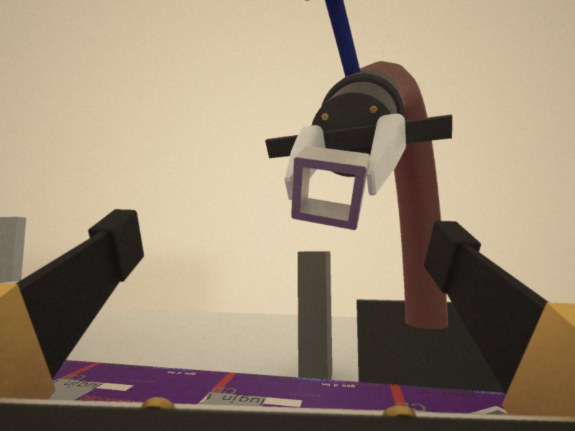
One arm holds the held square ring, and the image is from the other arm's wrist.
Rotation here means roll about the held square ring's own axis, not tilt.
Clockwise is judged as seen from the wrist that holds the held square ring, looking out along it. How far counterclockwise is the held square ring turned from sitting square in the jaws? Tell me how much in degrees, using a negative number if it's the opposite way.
14

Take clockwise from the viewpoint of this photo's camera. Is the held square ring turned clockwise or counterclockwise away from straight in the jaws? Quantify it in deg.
14° clockwise
